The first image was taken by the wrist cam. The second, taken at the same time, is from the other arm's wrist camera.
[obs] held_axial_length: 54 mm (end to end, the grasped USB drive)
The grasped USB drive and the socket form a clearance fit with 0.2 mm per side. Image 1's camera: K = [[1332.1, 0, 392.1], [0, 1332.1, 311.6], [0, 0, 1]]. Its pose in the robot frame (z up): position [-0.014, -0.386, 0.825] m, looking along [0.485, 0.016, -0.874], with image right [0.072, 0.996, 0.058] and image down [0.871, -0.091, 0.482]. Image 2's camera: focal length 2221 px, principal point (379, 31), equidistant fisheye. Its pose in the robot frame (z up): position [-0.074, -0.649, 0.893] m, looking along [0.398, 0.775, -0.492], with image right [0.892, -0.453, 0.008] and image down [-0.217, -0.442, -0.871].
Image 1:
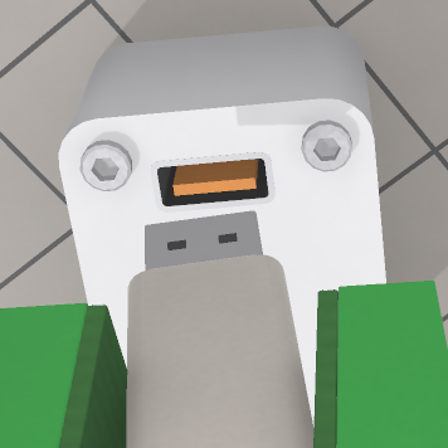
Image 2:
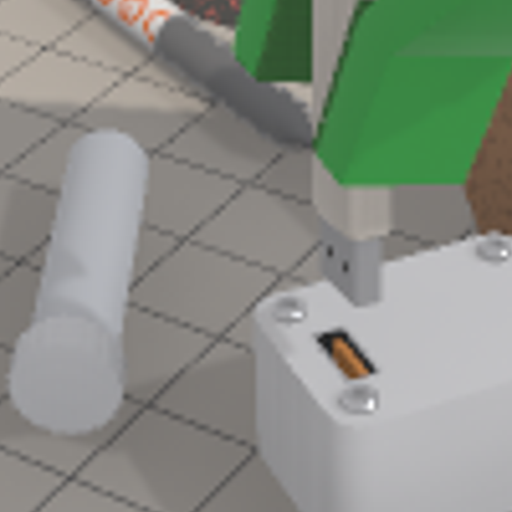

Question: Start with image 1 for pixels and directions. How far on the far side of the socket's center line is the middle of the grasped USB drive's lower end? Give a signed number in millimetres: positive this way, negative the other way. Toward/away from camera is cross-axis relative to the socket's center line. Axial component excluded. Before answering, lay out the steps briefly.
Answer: Image 1: tip at (203, 234), socket at (213, 182)
Image 2: tip at (350, 288), socket at (345, 354)
Let g be the gap along the axis, d the offset away from image 1's camera, and s the offset to the right in image 1
s ≈ -0.2 mm
In image 1 it looks 5.8 mm out along the axis: 0.4 g + 0.92 d = 5.8
In image 2 it looks 10.0 mm out along the axis: 0.79 g + 0.11 d + 0.6 s = 10.0
Solving: g = 12.7 mm, d = 0.8 mm
Answer: 0.8
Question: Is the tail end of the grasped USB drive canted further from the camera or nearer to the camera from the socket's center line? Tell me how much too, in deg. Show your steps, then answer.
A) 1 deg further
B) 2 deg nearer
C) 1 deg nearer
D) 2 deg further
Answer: If it were straight, the grasped USB drive would be seen about 26° from end-on
It's seen about 28° from end-on
Its tail end leans 28 - 26 = 2° further from the camera, so its tip points nearer to the camera
Answer: D
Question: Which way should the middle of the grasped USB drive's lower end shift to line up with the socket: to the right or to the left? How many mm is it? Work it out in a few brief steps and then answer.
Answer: Tip at (203, 234), socket at (213, 182)
Gap along the axis ≈ 12.8 mm
Pushed straight in, it lands at (210, 187)
Its miss has a component of 2.0 px to the left
Scale that way ≈ 8.67 px/mm
Offset = 2.0 / 8.67 = 0.2 mm
Answer: 0.2 mm right
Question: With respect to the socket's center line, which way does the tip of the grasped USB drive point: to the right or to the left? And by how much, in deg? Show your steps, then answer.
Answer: Tip at (203, 234)
30 mm back along its center line: (217, 393)
If it were straight, that would be at (180, 380)
The difference has a component of 38.1 px to the right
At about 11.34 px/mm, that's 38.1 / 11.34 = 3.4 mm
Its tail end leans asin(3.4 / 30) = 7° that way, so its tip points to the left
Answer: 7 deg left
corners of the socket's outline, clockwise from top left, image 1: (156, 167), (264, 157), (269, 197), (163, 206)
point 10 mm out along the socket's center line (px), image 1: (207, 218)
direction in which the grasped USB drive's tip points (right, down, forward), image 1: [-0.16, -0.52, 0.84]
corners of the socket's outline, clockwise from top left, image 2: (314, 336), (342, 328), (378, 372), (349, 381)
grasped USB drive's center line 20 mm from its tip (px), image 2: (351, 170)
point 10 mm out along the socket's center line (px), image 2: (345, 302)
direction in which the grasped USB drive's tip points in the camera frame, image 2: [-0.01, 0.92, 0.39]
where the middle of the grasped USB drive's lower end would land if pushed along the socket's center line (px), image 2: (350, 354)
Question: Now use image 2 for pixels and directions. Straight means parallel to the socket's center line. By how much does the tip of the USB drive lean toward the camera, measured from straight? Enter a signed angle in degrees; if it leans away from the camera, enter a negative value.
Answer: 7°
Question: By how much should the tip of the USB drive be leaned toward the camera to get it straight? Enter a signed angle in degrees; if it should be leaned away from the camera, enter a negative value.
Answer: -7°
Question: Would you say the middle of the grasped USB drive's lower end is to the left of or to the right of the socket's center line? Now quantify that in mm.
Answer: 0.7 mm right
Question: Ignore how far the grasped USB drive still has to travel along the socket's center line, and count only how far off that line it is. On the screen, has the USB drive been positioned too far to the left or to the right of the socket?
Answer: It has been positioned too far to the right.
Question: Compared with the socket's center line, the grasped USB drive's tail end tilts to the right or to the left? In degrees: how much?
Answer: 0 deg
